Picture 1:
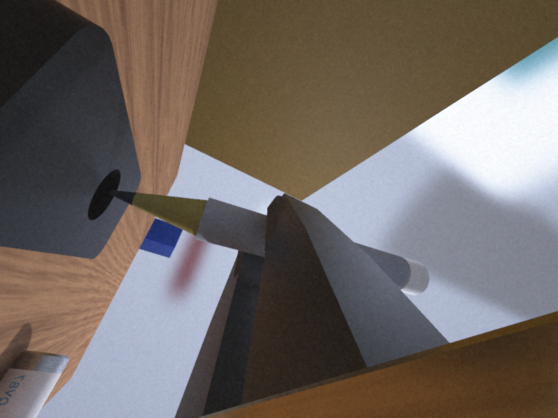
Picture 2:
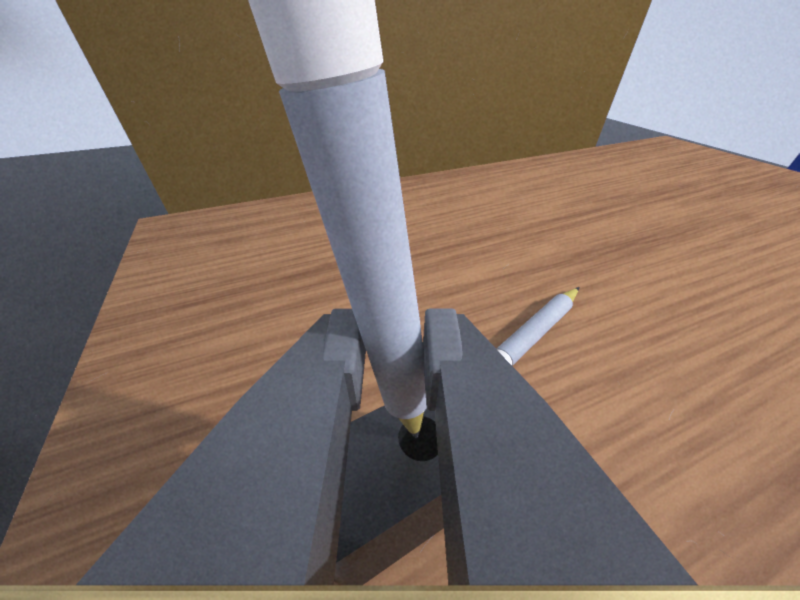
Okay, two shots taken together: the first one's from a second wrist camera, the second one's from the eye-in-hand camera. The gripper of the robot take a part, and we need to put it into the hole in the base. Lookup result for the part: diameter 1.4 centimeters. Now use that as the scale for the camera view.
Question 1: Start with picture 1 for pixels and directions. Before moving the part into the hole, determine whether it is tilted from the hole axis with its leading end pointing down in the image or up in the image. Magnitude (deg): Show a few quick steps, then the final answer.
Leading end at (110, 192)
50 mm back along its center line: (271, 237)
If it were straight, that would be at (263, 248)
The difference has a component of 12.3 px up in the image
At about 2.83 px/mm, that's 12.3 / 2.83 = 4.3 mm
Its back end leans asin(4.3 / 50) = 5° that way, so its leading end points down in the image
Answer: Down, 5°
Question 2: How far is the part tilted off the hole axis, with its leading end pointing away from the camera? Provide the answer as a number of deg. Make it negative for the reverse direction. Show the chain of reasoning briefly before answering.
If it were straight, the part would be seen about 75° from end-on
It's seen about 69° from end-on
Its back end leans 75 - 69 = 6° closer to the camera, so its leading end points farther from the camera
Answer: +6
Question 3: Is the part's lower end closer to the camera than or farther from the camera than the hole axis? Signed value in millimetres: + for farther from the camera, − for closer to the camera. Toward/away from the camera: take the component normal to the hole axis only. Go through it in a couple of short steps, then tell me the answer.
Picture 1: leading end at (110, 192), hole at (105, 194)
Picture 2: leading end at (415, 436), hole at (421, 437)
Let g be the gap along the axis, d the offset away from picture 1's camera, and s the offset downward in picture 1
s ≈ -1.1 mm
In picture 1 it looks 0.8 mm out along the axis: 0.96 g + 0.27 d = 0.8
In picture 2 it looks -1.8 mm across the axis (right is positive): 0.66 d + 0.75 s = -1.8
Solving: g = 1.2 mm, d = -1.5 mm
Answer: -1.5
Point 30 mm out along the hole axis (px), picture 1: (205, 230)
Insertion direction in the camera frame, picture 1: [-0.85, -0.39, -0.35]
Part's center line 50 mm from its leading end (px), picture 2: (394, 345)
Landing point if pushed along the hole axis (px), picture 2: (415, 437)
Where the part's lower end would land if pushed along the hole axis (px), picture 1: (105, 190)
